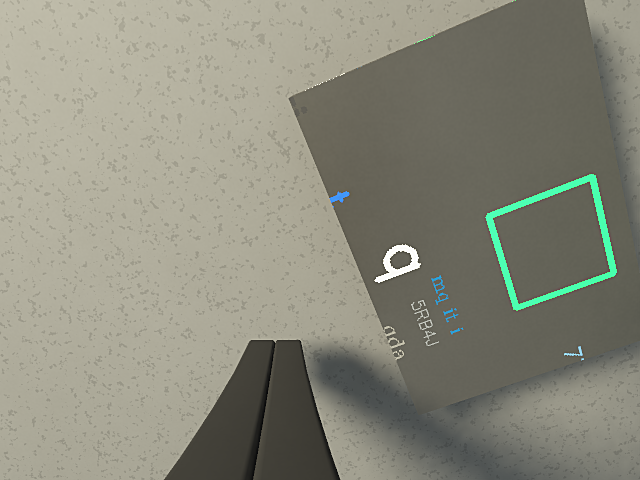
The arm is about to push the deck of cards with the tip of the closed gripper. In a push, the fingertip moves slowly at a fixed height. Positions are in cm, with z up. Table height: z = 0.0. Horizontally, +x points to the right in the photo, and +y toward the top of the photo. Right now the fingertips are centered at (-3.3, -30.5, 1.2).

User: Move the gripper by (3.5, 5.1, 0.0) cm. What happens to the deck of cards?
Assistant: It slides, and turns clockwise by about 30° (seen from above).
